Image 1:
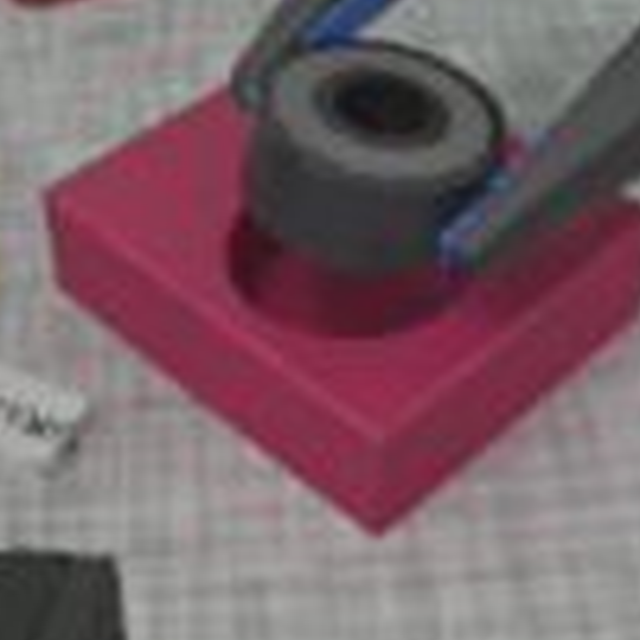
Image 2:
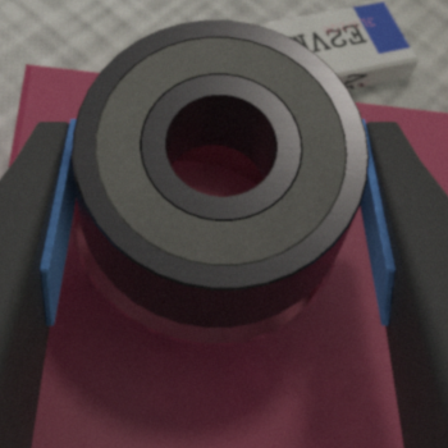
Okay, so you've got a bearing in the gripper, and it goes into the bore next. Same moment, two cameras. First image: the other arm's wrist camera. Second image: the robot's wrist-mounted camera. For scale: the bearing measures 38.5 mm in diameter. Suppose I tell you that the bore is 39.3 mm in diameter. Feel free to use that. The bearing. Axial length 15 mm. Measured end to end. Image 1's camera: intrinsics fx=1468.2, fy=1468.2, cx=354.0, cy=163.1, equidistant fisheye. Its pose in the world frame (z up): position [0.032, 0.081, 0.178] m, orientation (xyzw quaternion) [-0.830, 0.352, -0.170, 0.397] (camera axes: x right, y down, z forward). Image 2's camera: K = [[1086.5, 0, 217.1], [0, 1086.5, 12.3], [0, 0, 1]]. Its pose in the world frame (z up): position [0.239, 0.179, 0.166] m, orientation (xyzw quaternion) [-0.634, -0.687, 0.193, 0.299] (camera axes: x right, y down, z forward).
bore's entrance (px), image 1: x=350, y=247
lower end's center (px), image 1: x=363, y=190
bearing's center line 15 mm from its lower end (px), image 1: x=381, y=110
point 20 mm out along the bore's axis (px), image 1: x=350, y=147
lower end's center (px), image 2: x=214, y=192
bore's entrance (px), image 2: x=206, y=216
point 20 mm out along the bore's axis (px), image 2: x=229, y=142
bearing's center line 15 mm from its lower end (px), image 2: x=221, y=145
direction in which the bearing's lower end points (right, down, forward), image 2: [-0.06, 0.54, 0.84]
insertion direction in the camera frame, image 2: [-0.17, 0.64, 0.75]
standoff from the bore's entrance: 11 mm
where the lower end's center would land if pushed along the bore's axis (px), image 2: x=202, y=229
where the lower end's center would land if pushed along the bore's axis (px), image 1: x=363, y=242
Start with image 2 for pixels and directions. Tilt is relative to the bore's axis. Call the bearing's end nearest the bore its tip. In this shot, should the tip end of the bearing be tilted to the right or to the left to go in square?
It should be tilted to the left.
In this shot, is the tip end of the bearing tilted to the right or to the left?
It's tilted to the right.
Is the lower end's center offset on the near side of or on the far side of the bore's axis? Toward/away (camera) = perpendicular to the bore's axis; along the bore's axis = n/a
near side
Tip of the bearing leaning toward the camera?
No
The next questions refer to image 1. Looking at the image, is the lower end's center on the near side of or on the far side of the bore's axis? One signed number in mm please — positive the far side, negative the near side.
1
